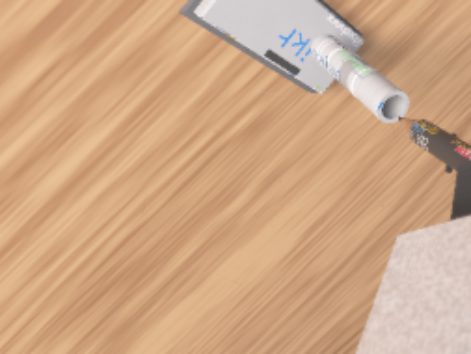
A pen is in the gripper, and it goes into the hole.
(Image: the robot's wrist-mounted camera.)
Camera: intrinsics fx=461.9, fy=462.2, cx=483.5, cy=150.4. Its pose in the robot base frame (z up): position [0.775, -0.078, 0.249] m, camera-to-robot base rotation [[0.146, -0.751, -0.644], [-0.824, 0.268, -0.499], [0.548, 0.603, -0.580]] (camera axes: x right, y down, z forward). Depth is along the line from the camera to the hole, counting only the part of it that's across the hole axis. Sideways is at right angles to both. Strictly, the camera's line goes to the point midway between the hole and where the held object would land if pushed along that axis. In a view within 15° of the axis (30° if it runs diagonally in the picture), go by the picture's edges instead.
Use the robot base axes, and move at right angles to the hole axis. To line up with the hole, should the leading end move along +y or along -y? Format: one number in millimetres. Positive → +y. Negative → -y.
-4.1
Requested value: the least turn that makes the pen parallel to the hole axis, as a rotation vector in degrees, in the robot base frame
[6, -15, -2]
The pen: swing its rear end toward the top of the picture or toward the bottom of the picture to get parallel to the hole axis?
down
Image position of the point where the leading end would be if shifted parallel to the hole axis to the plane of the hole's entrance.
[383, 104]
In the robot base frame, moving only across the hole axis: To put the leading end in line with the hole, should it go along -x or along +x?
-x
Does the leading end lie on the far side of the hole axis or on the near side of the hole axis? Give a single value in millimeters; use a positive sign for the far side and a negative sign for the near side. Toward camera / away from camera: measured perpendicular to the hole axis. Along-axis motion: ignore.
-4.5
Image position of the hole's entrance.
[393, 107]
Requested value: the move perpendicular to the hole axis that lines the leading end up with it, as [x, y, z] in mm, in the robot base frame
[-2.4, -4.1, -0.2]
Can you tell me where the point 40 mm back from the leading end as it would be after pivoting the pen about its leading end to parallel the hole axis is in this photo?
[466, 177]
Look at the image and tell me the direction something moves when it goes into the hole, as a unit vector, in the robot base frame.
[-0.09, 0.10, -0.99]
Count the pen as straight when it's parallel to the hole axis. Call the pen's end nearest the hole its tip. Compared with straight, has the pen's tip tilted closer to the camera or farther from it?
Farther from the camera.
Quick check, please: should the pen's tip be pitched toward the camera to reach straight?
Yes
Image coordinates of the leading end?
[399, 117]
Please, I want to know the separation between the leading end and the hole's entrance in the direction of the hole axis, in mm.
10.8 mm
